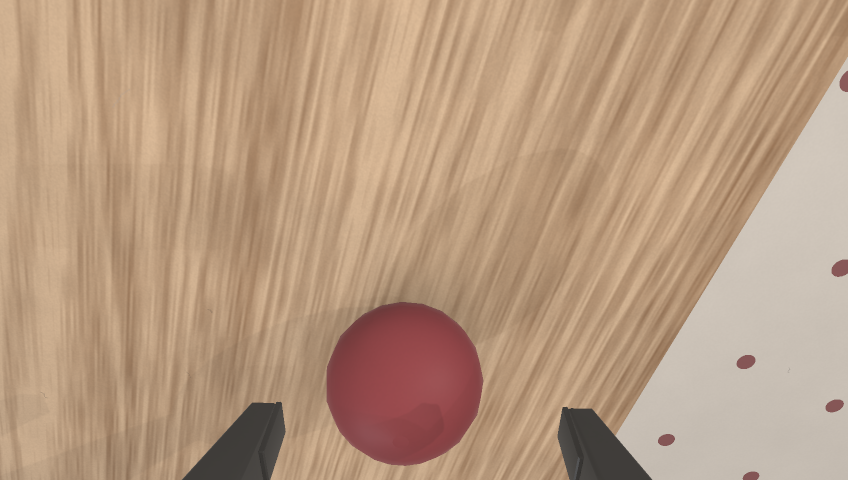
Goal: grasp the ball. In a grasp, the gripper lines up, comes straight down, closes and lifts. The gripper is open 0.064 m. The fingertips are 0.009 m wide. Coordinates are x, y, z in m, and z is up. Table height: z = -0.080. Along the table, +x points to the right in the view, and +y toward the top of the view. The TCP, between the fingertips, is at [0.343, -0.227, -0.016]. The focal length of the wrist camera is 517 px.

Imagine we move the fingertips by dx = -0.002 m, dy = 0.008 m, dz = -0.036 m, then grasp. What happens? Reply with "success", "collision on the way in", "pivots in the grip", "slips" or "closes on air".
closes on air

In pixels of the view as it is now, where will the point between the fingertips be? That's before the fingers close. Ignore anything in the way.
[414, 304]

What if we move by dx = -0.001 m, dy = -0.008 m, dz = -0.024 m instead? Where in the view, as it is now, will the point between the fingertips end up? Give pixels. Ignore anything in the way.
[421, 378]

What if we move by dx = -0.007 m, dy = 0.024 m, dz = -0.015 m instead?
[392, 297]

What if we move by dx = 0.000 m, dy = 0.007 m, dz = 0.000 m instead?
[421, 397]

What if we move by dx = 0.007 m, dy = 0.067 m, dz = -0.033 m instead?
[453, 98]
